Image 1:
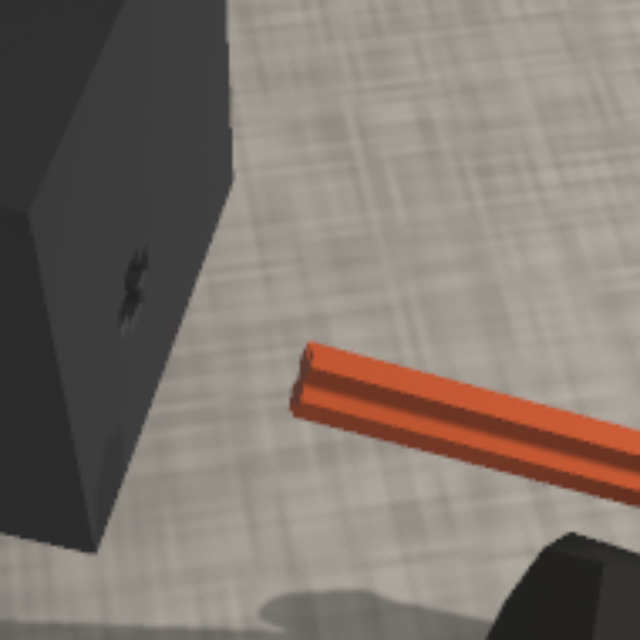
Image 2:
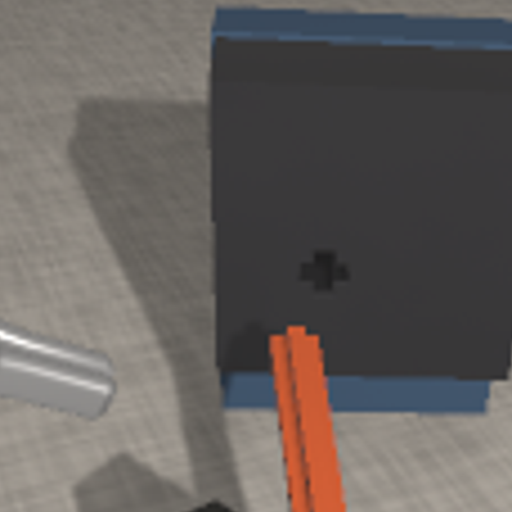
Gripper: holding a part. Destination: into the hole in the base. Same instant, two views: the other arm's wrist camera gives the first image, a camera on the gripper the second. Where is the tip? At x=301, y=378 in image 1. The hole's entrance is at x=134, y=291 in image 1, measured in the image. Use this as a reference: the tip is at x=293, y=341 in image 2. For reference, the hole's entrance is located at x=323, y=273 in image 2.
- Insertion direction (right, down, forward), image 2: [-0.04, -0.61, 0.79]
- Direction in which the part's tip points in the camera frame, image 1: [-0.95, -0.25, -0.17]
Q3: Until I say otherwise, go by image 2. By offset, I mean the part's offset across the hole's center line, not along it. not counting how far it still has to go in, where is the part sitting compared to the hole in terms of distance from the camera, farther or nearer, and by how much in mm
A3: farther, 2 mm
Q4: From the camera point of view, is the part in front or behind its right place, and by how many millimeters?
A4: Behind, 2 mm
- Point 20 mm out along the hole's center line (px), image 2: x=324, y=324
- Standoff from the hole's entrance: 23 mm
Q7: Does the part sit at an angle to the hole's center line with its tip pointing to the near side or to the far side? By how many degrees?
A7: Near side, 17°
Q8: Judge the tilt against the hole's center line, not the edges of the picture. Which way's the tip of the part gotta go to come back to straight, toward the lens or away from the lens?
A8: Away
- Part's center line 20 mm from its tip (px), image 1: x=453, y=419
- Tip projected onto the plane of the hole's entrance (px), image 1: x=120, y=340
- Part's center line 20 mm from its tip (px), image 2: x=305, y=423
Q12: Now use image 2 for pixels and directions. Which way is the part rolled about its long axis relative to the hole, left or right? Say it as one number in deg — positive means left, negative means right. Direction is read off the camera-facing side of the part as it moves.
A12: -4
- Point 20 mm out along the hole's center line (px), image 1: x=288, y=323
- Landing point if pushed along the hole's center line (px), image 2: x=295, y=282
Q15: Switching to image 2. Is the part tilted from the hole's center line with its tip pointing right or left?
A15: Left
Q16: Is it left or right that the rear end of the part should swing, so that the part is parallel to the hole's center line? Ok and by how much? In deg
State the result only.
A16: Left, 7°
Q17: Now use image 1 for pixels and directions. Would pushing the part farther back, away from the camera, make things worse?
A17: No
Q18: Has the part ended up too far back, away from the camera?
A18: No
